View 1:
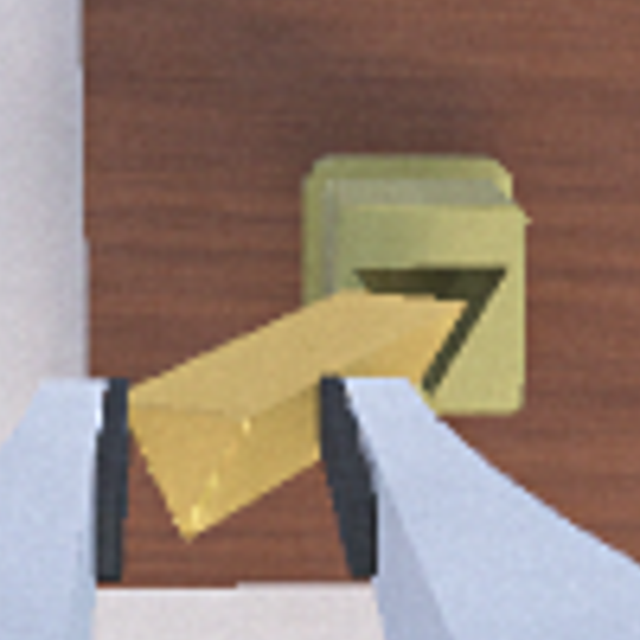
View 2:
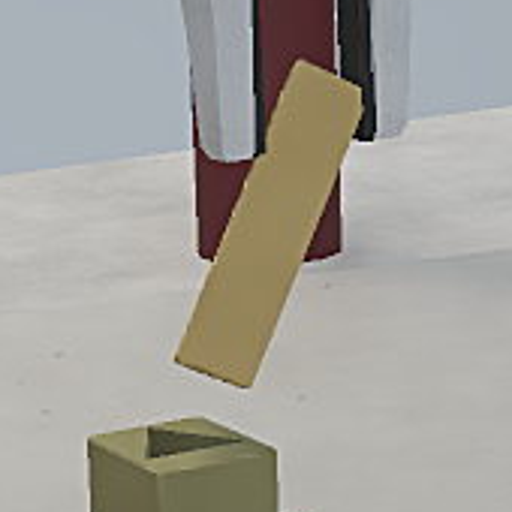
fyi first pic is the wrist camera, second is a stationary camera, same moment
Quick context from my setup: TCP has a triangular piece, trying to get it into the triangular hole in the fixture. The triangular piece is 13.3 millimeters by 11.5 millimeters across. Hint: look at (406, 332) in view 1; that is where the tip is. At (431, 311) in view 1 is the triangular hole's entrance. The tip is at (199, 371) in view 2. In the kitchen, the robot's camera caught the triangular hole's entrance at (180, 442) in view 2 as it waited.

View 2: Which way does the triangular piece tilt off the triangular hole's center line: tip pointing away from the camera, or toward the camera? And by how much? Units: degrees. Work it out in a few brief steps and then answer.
If it were straight, the triangular piece would be seen about 75° from end-on
It's seen about 92° from end-on
Its tail end leans 92 - 75 = 17° away from the camera, so its tip points toward the camera
Final answer: 17° toward

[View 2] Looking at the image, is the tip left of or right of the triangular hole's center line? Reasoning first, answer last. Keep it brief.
Tip at (199, 371), triangular hole at (180, 442)
Gap along the axis ≈ 10.0 mm
Pushed straight in, it lands at (201, 438)
Its miss has a component of 21.9 px right
Scale that way ≈ 7.05 px/mm
Offset = 21.9 / 7.05 = 3.1 mm
Final answer: right

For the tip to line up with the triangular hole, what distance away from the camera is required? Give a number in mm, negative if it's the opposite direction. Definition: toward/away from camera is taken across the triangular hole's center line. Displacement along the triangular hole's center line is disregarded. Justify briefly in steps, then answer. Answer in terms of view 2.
View 2: tip at (199, 371), triangular hole at (180, 442)
View 1: tip at (406, 332), triangular hole at (431, 311)
Let g be the gap along the axis, d the offset away from view 2's camera, and s the offset to the right in view 2
s ≈ 3.1 mm
In view 2 it looks 10.1 mm out along the axis: 0.96 g + 0.28 d = 10.1
In view 1 it looks -3.2 mm across the axis (right is positive): -0.87 d - 0.49 s = -3.2
Solving: g = 10.0 mm, d = 1.9 mm
Final answer: -1.9

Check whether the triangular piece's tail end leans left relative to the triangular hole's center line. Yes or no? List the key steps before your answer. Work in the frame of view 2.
Tip at (199, 371)
30 mm back along its center line: (277, 178)
If it were straight, that would be at (190, 166)
The difference has a component of 87.6 px right
At about 7.15 px/mm, that's 87.6 / 7.15 = 12.3 mm
Its tail end leans asin(12.3 / 30) = 24° that way, so its tip points left
Final answer: no
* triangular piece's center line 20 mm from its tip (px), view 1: (320, 378)
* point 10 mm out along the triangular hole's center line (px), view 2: (177, 375)
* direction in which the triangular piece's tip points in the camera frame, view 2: [-0.38, 0.93, -0.01]
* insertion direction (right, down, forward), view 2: [0.08, 0.98, 0.20]
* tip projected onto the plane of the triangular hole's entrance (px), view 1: (396, 313)
